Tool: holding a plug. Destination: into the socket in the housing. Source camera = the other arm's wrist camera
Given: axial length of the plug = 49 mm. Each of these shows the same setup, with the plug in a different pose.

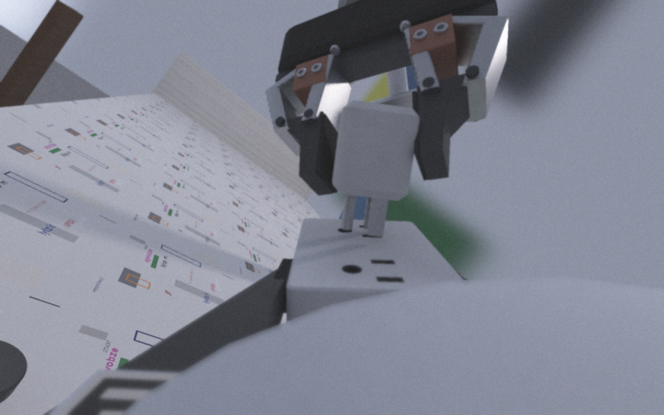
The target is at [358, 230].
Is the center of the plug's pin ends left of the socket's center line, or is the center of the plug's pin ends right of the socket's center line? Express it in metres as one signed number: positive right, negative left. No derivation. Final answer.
0.0008
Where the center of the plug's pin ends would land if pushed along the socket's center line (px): [359, 235]

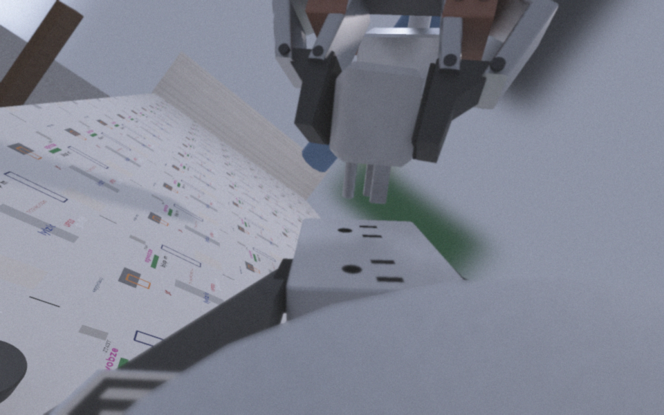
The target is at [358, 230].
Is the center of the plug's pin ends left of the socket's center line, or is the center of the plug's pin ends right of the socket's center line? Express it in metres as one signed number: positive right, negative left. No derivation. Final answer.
0.0005
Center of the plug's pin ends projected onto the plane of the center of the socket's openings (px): [359, 234]

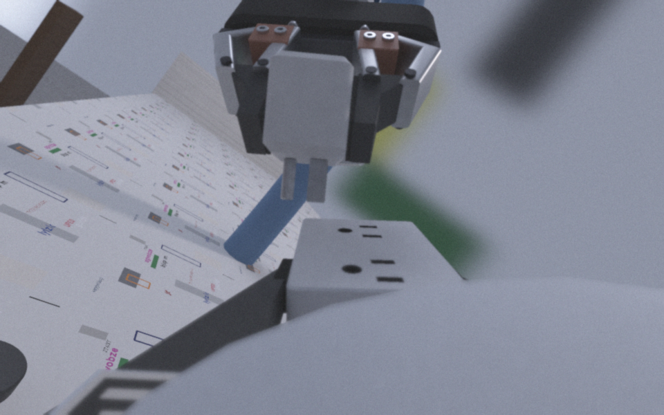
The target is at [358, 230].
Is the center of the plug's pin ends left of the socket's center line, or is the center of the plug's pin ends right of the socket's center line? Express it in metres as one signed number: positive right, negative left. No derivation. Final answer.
-0.0231
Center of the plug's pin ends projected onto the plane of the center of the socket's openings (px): [301, 242]

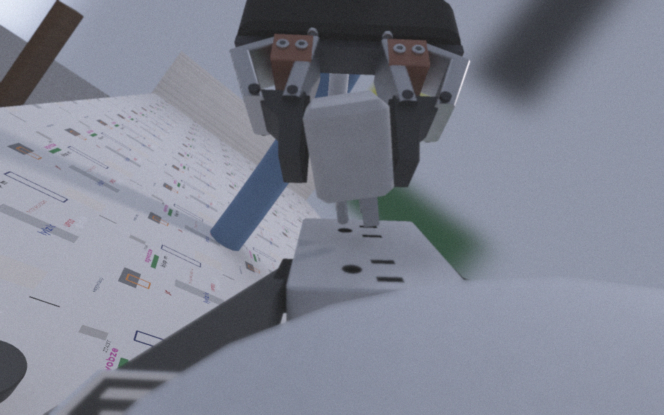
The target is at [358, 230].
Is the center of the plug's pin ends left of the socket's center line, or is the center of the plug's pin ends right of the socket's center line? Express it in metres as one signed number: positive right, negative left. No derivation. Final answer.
-0.0008
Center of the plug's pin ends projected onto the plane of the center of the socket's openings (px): [356, 233]

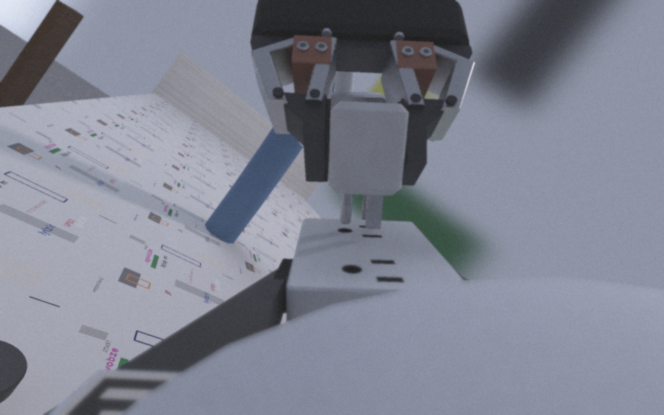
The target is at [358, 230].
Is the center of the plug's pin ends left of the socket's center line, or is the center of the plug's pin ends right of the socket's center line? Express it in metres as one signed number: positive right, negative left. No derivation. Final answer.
0.0000
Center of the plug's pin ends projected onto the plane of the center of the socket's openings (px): [358, 230]

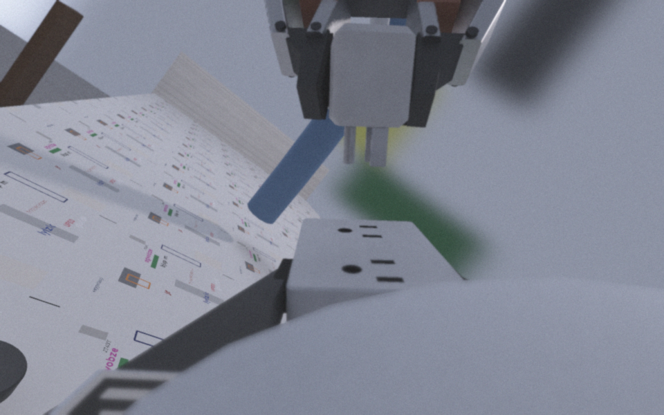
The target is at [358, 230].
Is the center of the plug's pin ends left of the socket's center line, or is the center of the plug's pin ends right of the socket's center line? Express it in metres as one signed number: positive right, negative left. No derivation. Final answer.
-0.0001
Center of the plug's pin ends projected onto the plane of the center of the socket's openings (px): [358, 229]

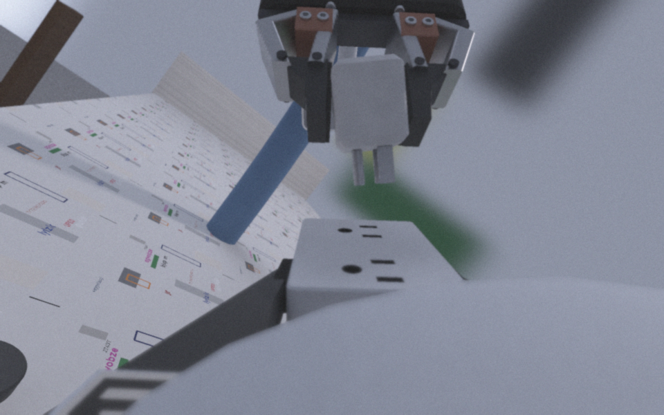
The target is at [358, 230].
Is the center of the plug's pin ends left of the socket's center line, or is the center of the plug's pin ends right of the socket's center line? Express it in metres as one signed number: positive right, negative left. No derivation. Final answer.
0.0049
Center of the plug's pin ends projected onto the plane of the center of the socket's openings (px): [369, 228]

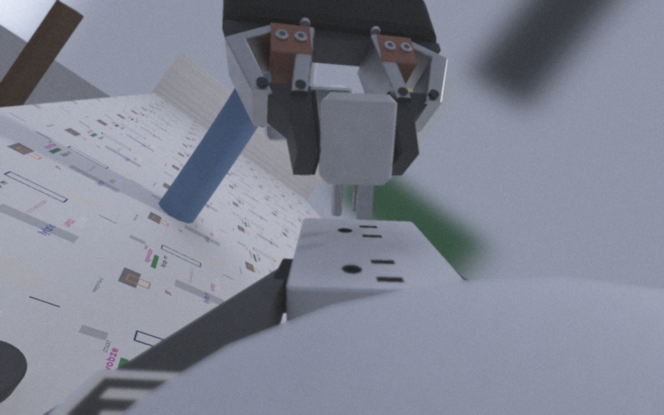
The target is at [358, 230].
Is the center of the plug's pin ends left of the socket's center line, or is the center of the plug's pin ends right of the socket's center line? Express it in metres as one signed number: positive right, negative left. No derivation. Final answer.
-0.0042
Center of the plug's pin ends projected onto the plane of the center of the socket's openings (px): [349, 229]
